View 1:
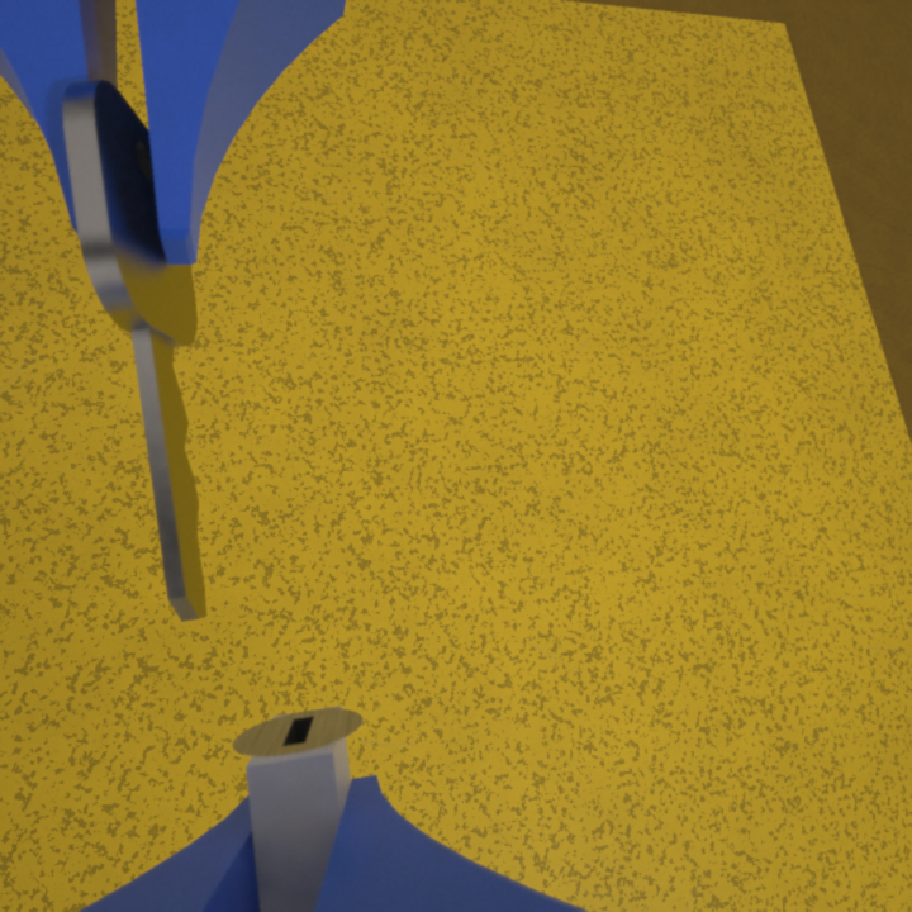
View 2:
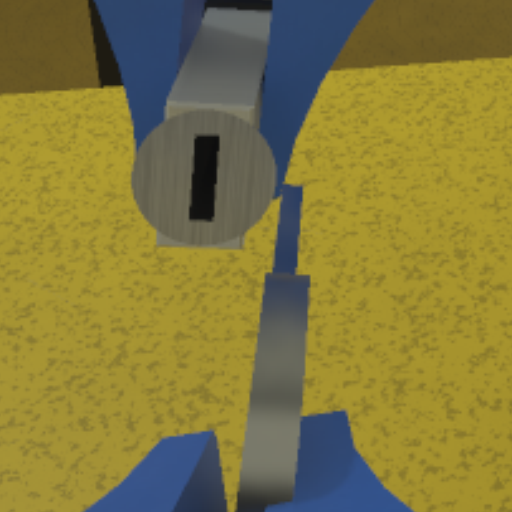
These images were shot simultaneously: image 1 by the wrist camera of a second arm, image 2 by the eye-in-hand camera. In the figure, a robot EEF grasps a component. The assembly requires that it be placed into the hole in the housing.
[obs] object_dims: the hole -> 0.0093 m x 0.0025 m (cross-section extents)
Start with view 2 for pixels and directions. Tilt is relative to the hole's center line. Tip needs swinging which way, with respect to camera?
Toward the camera.

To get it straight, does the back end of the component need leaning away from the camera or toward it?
Away from the camera

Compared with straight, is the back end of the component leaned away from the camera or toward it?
Toward the camera

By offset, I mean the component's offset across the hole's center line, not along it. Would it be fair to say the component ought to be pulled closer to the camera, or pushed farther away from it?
pushed

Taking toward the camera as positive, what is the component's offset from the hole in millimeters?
4.7 mm

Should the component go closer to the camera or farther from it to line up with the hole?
Farther

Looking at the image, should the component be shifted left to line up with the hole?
Yes

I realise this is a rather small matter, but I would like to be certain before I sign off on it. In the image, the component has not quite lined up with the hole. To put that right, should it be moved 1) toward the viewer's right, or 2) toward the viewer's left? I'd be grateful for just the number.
2

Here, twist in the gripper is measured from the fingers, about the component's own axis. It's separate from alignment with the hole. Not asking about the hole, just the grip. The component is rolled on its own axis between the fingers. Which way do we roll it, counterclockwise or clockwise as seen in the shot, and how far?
Counterclockwise, 14°
